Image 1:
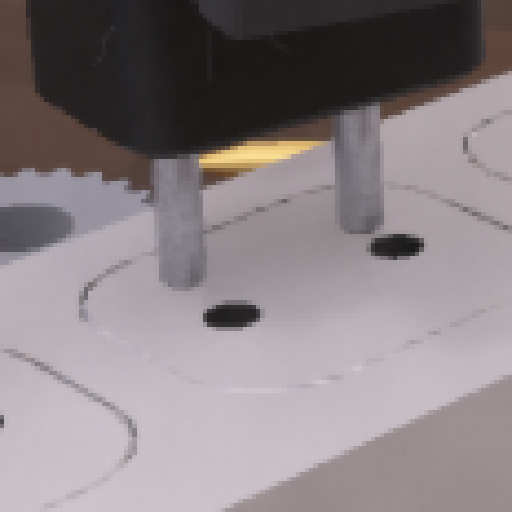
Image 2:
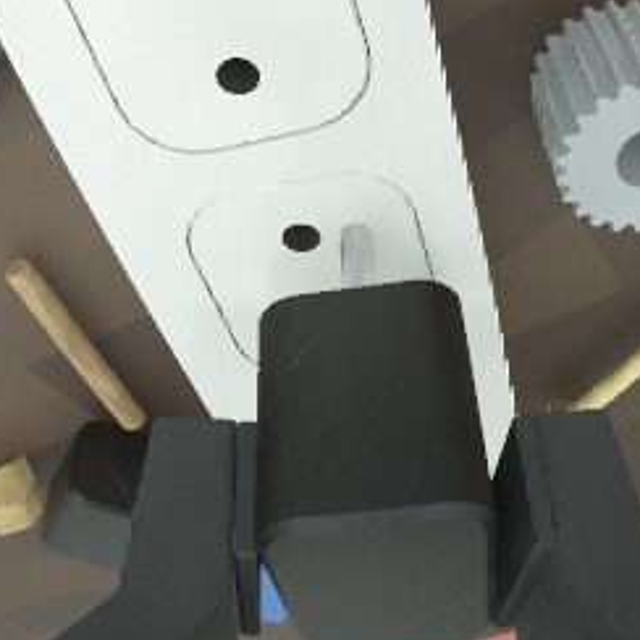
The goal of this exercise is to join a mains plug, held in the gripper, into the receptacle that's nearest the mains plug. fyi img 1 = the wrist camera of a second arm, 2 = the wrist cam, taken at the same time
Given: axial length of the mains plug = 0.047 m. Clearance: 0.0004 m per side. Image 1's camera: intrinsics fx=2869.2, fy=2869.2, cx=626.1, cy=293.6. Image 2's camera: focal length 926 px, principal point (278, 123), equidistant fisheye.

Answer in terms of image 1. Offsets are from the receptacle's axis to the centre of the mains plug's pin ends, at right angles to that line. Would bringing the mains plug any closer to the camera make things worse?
No
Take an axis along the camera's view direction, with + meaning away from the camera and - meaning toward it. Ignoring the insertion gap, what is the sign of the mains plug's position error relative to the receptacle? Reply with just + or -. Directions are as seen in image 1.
+
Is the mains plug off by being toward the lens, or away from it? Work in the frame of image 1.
Away from the lens, 5.1 mm.
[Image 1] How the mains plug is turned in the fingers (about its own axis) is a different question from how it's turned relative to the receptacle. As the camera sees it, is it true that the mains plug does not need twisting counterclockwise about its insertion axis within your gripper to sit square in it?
Yes
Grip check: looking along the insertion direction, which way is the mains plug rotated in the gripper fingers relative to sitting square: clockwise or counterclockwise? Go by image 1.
Counterclockwise
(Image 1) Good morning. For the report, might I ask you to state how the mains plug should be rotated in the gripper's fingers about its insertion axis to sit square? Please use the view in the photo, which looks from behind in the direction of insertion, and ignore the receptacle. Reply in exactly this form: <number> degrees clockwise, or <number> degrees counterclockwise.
10 degrees clockwise
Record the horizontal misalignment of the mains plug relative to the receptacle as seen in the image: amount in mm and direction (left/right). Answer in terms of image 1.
3.6 mm left
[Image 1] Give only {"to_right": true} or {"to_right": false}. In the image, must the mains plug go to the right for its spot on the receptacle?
{"to_right": true}
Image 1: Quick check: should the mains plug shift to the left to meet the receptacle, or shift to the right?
It should shift to the right.
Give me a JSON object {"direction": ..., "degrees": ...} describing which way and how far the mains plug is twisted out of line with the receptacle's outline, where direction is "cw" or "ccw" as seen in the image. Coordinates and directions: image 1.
{"direction": "cw", "degrees": 7}
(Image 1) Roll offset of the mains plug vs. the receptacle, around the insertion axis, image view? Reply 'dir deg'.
cw 7
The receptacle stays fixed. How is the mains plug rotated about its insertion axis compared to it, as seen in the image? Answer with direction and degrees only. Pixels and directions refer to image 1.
clockwise 7 degrees
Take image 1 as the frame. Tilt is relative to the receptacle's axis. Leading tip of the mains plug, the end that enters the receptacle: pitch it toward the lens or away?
Away
